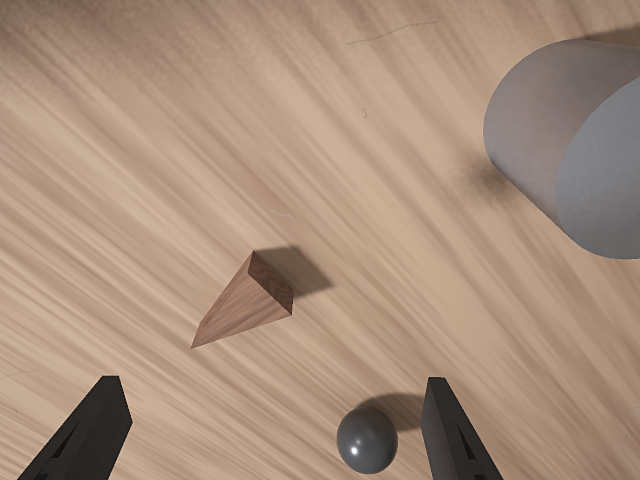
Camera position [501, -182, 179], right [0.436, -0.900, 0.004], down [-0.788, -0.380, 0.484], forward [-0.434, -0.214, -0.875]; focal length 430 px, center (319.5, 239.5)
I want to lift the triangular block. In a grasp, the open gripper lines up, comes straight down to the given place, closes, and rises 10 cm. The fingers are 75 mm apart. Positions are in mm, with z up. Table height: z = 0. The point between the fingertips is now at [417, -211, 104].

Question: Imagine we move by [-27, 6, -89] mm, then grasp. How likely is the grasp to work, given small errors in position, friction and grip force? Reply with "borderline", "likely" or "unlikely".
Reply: borderline
